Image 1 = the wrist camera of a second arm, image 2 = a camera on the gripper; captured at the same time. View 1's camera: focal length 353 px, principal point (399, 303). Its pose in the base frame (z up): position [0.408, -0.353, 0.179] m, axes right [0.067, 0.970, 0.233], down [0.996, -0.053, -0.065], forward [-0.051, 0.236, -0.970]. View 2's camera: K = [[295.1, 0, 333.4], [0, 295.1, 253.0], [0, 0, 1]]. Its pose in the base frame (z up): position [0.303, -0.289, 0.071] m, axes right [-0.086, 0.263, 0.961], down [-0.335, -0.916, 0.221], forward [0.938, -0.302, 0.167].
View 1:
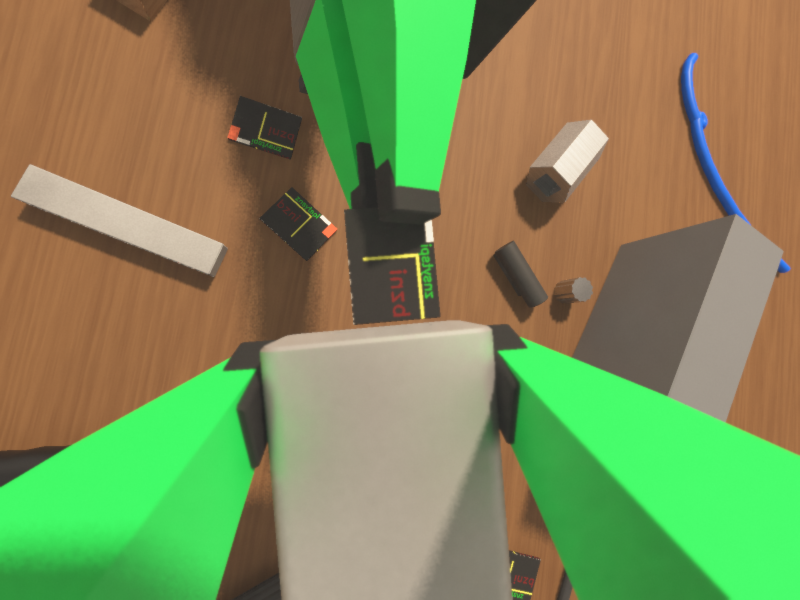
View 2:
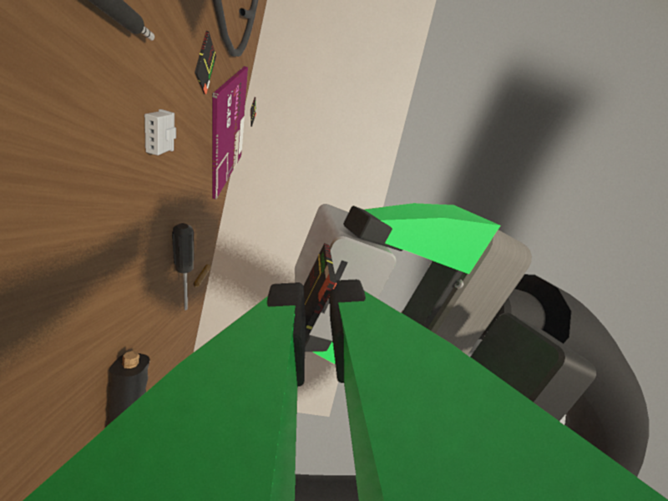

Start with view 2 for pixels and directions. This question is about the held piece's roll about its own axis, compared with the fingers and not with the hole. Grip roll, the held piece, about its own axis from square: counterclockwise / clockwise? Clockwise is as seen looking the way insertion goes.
Clockwise
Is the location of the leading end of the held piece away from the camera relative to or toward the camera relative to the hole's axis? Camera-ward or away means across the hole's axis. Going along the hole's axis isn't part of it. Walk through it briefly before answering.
View 2: leading end at (313, 270), hole at (332, 287)
View 1: leading end at (397, 321), hole at (382, 328)
Let g be the gap along the axis, d the offset away from view 2's camera, and s the offset to the right in view 2
s ≈ -5.8 mm
In view 2 it looks -8.3 mm out along the axis: 0.5 g + 0.87 d + 0.04 s = -8.3
In view 1 it looks 1.7 mm out along the axis: 1.0 g - 0.05 d - 0.07 s = 1.7
Solving: g = 0.8 mm, d = -9.7 mm
Answer: Toward
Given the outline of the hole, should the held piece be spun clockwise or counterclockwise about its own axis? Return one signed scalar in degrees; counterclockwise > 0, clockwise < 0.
+3
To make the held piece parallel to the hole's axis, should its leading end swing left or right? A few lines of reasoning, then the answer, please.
Leading end at (313, 270)
30 mm back along its center line: (314, 312)
If it were straight, that would be at (321, 314)
The difference has a component of 5.5 px left
At about 3.46 px/mm, that's 5.5 / 3.46 = 1.6 mm
Its back end leans asin(1.6 / 30) = 3° that way, so its leading end points right
Answer: Left
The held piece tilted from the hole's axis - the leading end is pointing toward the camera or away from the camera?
Away
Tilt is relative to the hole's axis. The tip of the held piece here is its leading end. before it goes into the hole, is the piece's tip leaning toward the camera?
no
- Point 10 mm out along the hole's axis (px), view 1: (378, 288)
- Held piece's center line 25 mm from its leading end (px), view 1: (389, 232)
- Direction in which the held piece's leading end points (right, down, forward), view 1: [0.09, 1.00, -0.05]
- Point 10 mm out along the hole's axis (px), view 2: (336, 300)
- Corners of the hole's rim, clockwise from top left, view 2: (341, 259), (348, 262), (324, 313), (318, 312)
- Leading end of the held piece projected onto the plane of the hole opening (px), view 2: (313, 269)
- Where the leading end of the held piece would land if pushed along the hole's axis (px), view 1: (397, 324)
